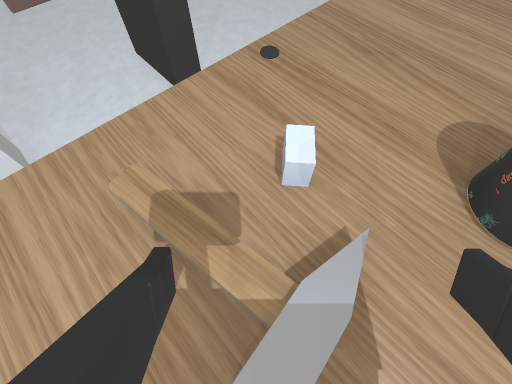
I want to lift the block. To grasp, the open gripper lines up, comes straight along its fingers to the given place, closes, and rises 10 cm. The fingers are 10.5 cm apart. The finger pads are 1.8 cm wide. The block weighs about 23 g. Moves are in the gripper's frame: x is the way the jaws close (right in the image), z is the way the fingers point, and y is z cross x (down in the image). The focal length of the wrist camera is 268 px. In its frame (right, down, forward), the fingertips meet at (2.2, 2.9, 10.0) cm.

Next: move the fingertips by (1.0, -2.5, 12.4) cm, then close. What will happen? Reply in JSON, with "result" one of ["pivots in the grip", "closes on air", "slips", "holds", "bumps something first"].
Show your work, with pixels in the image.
Open fingertips: (229, 143) and (365, 143)
Their height above the table: 2.8 cm
Way in: clear.
The fingers overlap it by 1.8 cm from their tips.
Width at the pads: 2.3 cm
Once gripped, the pads press on it head-on.
Weight: about 23 g
Center of mass: (297, 156)
The pads can hold that.
Answer: {"result": "holds"}

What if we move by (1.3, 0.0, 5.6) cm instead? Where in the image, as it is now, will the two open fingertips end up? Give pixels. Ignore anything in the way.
(224, 208) and (409, 209)

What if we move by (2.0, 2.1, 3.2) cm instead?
(235, 266) and (440, 267)

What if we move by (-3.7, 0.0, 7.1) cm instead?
(147, 198) and (316, 199)

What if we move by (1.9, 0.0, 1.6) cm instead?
(229, 247) and (474, 248)
